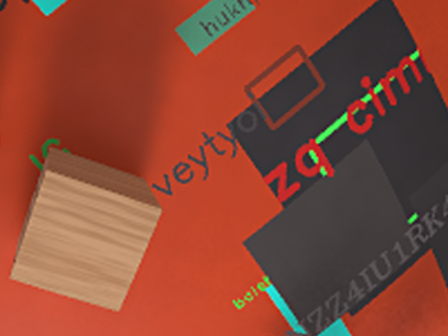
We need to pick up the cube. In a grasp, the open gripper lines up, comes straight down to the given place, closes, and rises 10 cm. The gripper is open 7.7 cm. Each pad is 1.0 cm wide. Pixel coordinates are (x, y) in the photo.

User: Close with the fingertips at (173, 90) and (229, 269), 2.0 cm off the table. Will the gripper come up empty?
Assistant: Yes
